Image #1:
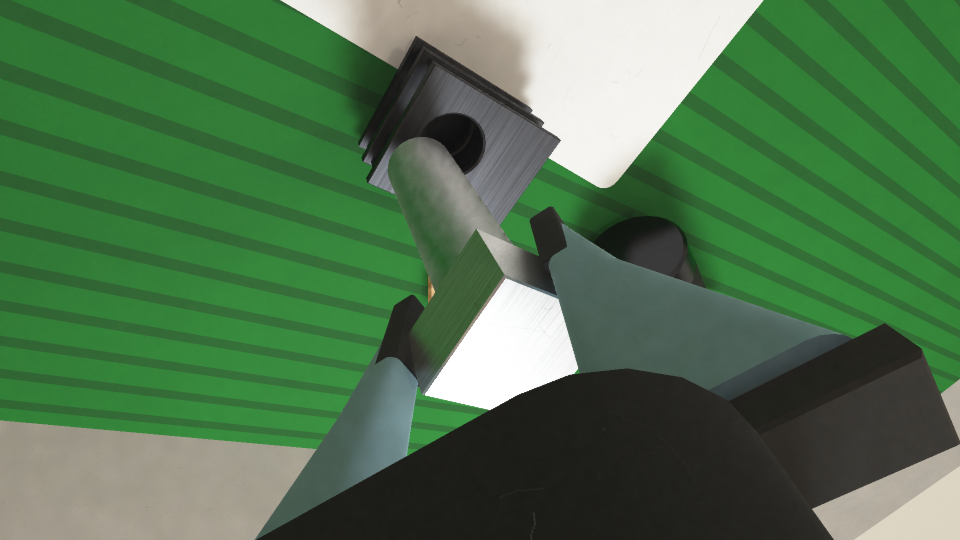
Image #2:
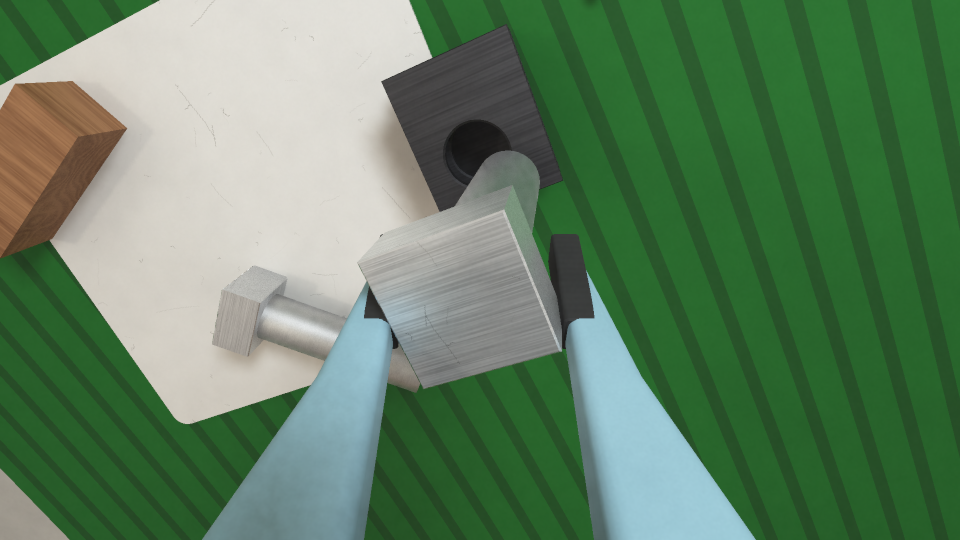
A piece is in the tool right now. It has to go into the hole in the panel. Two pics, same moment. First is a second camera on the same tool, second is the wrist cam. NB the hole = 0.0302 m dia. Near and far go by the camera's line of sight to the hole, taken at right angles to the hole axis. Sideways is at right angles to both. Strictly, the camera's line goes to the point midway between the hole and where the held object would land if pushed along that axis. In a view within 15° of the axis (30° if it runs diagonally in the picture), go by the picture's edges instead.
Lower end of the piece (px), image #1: (420, 168)
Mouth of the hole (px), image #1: (451, 147)
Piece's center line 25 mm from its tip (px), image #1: (434, 193)
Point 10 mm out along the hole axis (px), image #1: (456, 156)
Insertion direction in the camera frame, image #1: [-0.27, -0.59, 0.76]
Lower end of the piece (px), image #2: (508, 182)
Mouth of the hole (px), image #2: (477, 155)
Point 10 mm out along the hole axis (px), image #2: (475, 159)
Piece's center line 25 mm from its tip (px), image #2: (502, 197)
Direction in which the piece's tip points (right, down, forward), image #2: [0.14, -0.39, 0.91]
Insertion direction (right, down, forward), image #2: [0.08, -0.37, 0.93]
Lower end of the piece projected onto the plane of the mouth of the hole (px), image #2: (509, 175)
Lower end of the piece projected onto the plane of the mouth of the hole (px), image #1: (414, 152)
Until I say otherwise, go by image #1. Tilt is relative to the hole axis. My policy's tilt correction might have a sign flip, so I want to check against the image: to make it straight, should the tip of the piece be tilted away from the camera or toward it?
The tip should be tilted toward the camera.
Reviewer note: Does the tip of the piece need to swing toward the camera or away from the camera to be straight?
The tip needs to swing 3° toward the camera.
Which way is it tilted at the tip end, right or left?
left
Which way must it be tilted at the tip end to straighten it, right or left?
right
